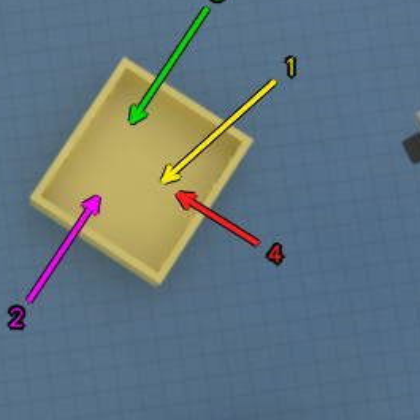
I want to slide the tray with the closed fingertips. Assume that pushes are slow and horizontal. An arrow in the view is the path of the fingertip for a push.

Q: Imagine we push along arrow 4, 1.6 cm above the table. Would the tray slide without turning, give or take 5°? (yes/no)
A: yes
